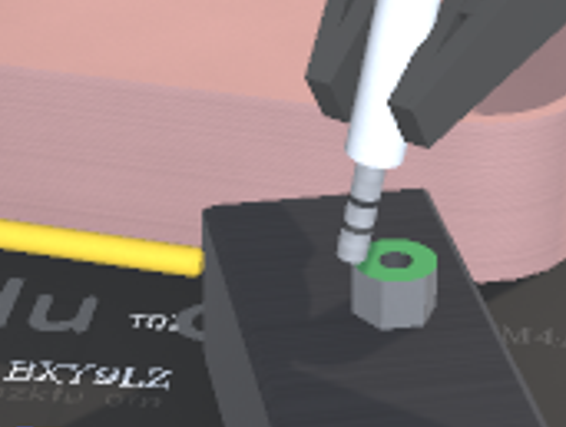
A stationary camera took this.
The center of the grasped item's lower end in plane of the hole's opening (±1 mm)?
Yes
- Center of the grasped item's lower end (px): (350, 258)
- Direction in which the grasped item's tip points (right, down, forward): [-0.23, 0.86, 0.46]
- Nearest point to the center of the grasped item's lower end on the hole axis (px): (395, 257)
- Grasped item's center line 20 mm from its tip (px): (384, 106)
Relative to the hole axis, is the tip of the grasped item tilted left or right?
Left
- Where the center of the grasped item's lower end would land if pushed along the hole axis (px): (350, 261)
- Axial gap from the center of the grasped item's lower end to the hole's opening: 0.0004 m
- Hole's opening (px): (395, 260)
